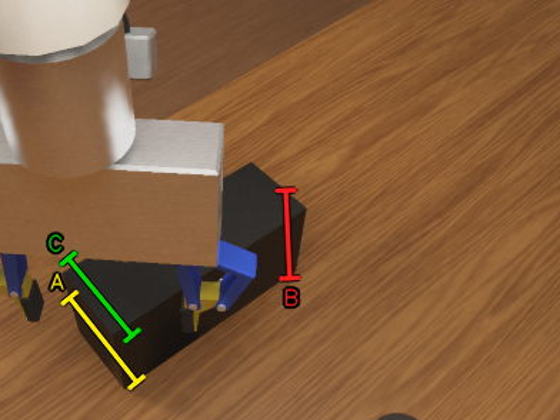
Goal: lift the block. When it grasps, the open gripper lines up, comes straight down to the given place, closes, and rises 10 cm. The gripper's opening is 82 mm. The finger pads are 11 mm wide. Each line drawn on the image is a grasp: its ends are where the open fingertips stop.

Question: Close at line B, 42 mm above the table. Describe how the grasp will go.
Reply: It slips out as the fingers close.
